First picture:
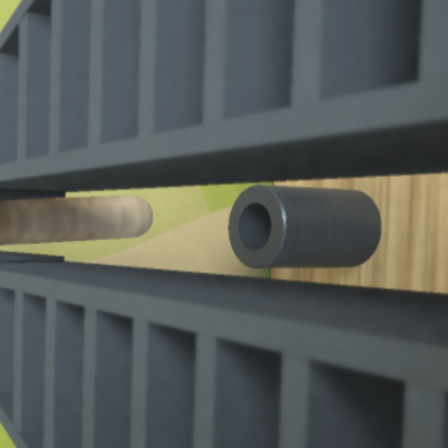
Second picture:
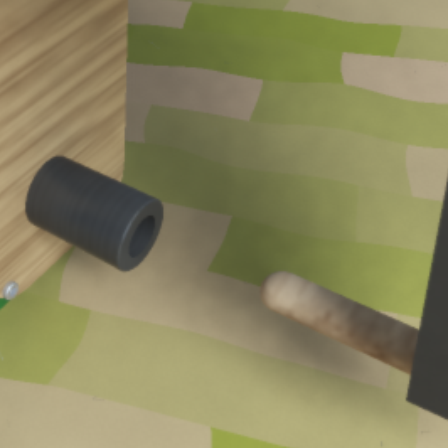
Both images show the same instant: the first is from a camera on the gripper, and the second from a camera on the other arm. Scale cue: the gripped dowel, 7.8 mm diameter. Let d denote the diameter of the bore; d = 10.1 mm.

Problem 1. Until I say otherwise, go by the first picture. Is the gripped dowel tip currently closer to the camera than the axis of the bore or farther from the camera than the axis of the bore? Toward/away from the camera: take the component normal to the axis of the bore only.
Closer
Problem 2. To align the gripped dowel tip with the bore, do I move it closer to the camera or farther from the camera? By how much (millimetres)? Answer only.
Farther, 5 mm
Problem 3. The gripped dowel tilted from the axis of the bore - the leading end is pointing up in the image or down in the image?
Up
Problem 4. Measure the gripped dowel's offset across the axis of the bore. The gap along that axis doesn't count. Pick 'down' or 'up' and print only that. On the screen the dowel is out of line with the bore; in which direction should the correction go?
down
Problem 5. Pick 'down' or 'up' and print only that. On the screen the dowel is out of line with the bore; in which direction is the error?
up
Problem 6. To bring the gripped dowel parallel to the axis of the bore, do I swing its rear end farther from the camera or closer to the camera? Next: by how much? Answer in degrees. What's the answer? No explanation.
Closer, 2 degrees
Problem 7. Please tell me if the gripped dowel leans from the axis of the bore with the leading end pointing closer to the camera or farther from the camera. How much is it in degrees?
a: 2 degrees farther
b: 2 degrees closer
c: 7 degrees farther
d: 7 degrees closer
b
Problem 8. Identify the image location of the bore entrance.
(254, 226)
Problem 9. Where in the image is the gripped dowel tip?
(149, 215)
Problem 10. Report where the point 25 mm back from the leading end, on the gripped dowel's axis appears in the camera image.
(24, 221)
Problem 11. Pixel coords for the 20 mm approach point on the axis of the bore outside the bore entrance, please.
(174, 225)
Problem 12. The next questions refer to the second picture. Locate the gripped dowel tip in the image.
(262, 283)
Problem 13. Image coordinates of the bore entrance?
(142, 236)
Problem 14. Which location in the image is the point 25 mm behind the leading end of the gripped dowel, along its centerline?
(392, 342)
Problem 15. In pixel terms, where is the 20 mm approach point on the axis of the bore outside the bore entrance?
(222, 275)
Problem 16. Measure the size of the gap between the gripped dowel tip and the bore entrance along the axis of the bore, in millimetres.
29 mm
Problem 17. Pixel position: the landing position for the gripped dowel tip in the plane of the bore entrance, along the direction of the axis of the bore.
(138, 223)
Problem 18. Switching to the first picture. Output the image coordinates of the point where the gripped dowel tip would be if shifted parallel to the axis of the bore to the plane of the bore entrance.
(271, 219)
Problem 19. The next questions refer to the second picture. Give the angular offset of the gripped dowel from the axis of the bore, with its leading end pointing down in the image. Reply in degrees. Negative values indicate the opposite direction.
1
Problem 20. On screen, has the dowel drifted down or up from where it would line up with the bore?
Up
